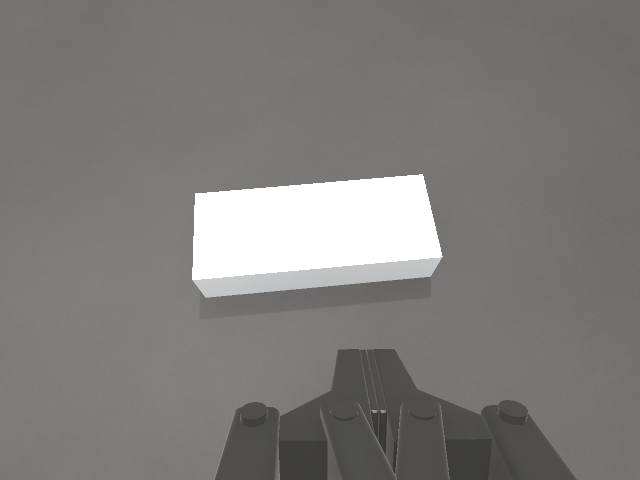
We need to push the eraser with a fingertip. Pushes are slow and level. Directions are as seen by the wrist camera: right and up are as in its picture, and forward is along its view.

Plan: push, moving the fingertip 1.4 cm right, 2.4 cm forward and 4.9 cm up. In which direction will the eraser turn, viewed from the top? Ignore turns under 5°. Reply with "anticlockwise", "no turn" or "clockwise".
anticlockwise

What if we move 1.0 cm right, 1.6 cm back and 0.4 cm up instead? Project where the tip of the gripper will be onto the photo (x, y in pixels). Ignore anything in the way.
(424, 373)

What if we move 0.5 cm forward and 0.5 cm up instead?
(363, 345)
